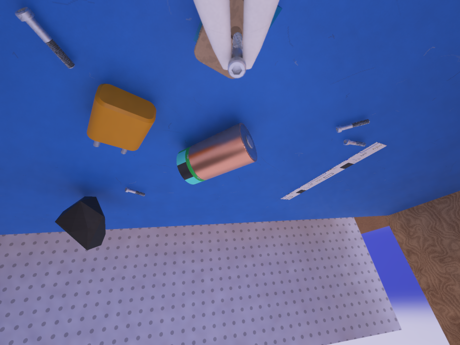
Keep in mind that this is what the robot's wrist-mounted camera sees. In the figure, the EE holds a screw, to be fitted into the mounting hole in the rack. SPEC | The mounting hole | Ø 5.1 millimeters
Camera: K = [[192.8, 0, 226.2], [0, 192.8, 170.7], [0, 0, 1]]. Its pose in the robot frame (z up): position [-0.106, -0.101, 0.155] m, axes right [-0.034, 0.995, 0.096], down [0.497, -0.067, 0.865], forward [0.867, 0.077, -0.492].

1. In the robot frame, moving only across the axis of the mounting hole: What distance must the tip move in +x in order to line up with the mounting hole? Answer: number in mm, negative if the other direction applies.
-0.3

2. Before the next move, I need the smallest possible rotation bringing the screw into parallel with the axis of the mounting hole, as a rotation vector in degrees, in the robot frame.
[1, 0, 0]

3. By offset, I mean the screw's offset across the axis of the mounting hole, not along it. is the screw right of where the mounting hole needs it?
yes

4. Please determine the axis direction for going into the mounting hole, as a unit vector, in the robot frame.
[0.08, 0.15, -0.99]

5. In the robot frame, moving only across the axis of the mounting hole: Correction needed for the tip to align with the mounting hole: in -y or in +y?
-y

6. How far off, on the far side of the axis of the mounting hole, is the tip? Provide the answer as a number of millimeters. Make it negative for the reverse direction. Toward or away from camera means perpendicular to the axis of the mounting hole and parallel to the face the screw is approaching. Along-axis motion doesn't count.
0.3

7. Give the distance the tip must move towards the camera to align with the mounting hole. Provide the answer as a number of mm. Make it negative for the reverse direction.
0.3

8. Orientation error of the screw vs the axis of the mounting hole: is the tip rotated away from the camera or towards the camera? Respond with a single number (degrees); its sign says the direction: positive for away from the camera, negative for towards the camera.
0

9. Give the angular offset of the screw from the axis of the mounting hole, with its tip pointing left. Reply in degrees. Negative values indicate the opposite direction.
1

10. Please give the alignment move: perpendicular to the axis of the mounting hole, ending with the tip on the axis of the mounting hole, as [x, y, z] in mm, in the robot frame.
[-0.3, -0.9, -0.2]

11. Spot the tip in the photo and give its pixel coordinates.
(237, 37)

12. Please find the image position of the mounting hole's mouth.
(235, 33)

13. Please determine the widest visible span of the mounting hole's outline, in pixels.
14 px

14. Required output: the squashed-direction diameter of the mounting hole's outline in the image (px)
12 px

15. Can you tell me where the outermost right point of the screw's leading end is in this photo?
(242, 37)

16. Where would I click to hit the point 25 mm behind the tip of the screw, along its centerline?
(236, 70)

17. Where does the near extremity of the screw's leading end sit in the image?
(238, 31)

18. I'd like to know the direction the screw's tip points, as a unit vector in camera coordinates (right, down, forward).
[0.04, -0.83, 0.56]

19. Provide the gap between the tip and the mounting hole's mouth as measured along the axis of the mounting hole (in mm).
3.2 mm

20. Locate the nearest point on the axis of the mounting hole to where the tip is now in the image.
(235, 36)

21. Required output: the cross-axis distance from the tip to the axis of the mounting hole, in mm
1.0 mm
